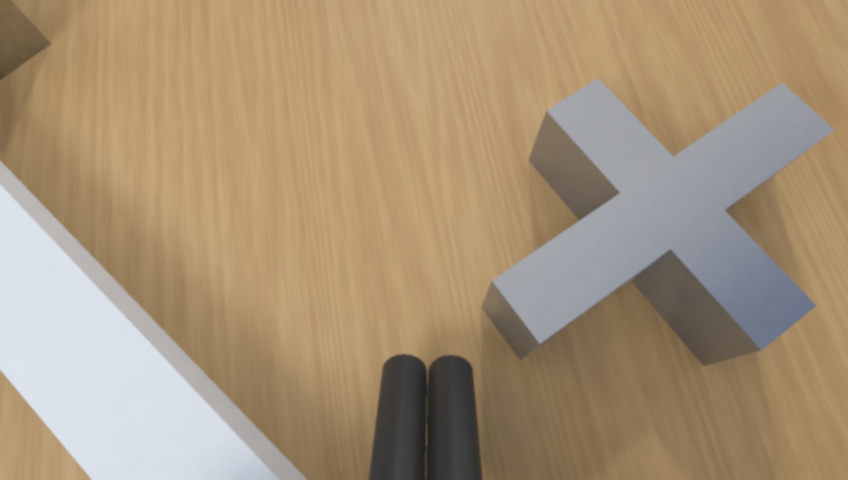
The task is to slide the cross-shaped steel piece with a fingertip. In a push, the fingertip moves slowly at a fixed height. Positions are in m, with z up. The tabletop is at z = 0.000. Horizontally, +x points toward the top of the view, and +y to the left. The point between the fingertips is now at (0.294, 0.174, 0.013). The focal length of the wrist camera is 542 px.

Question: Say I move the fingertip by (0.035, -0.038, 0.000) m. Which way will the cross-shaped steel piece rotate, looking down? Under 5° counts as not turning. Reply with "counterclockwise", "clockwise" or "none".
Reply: clockwise

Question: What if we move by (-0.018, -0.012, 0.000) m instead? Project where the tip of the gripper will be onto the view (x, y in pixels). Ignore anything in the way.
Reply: (477, 452)

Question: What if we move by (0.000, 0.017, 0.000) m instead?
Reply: (361, 375)
